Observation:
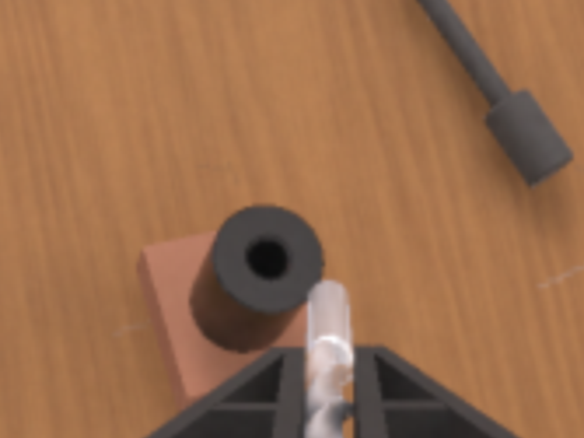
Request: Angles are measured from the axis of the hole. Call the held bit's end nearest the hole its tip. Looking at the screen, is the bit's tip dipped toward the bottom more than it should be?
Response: No
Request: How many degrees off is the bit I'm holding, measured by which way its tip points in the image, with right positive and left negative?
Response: 11°
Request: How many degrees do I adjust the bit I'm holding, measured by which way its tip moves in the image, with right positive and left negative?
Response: -11°
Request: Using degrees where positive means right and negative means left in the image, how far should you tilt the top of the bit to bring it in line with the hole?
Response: 11°
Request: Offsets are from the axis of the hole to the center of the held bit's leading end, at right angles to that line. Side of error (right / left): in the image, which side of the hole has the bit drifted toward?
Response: Right
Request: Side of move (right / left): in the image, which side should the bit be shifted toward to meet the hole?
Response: Left
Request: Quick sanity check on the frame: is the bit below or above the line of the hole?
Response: Below
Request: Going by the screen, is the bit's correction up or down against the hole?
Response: The correction is up on the screen.
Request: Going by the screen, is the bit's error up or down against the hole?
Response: The error is down on the screen.
